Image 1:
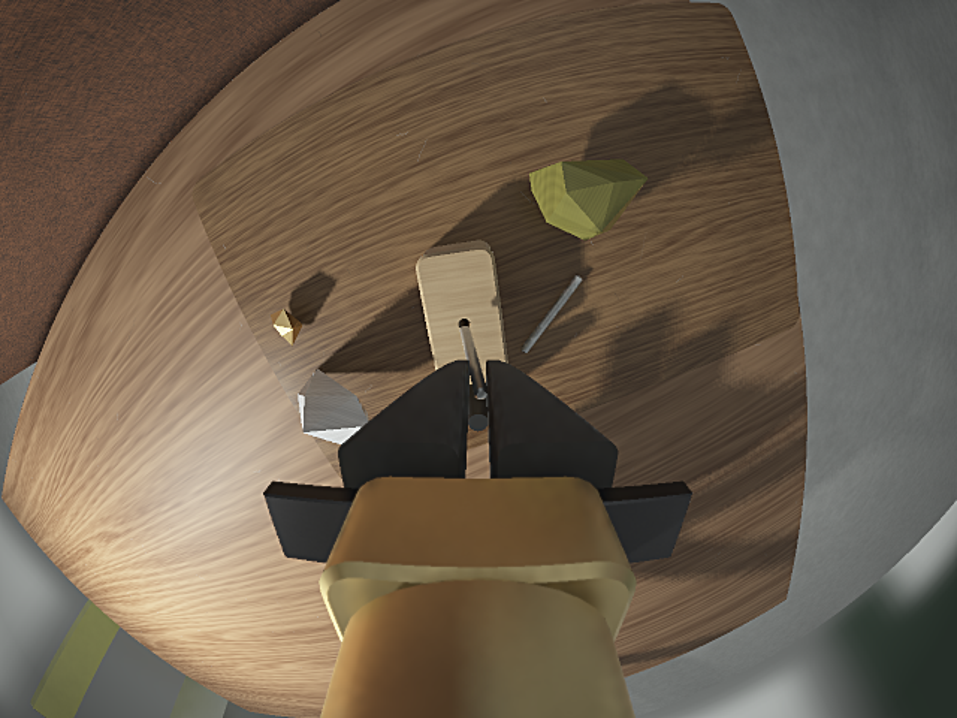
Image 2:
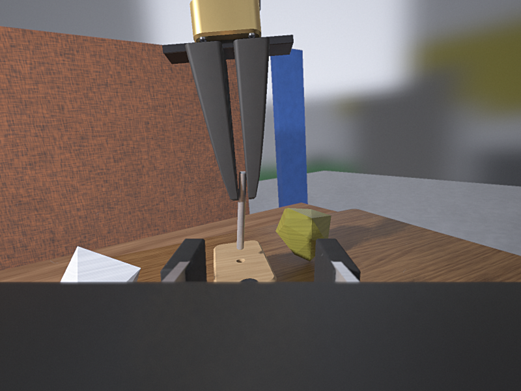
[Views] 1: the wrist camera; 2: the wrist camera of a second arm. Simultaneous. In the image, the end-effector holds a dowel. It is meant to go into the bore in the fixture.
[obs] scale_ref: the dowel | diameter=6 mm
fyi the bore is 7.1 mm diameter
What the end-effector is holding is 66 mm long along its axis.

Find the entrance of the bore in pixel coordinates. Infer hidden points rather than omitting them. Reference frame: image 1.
x=464, y=324
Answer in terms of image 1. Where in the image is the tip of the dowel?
x=465, y=329
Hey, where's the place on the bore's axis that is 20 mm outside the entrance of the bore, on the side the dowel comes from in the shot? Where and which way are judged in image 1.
x=463, y=335
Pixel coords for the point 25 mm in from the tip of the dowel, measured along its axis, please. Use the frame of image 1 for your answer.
x=470, y=350
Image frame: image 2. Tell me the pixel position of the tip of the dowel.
x=240, y=248
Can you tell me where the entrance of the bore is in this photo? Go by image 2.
x=240, y=260
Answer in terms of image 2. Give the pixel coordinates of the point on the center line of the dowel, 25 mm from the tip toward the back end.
x=241, y=221
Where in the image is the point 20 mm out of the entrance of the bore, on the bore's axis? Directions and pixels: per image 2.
x=238, y=238
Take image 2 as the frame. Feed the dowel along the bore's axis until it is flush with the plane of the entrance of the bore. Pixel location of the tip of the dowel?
x=241, y=260
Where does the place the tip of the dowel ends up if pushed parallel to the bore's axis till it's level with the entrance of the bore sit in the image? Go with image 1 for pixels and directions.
x=465, y=324
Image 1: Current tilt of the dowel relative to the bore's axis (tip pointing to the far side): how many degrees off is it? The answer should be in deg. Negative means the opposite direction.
-6
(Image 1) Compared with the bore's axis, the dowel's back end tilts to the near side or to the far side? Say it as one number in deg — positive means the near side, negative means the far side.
-6
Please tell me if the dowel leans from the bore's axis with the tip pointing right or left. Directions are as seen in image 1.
Left
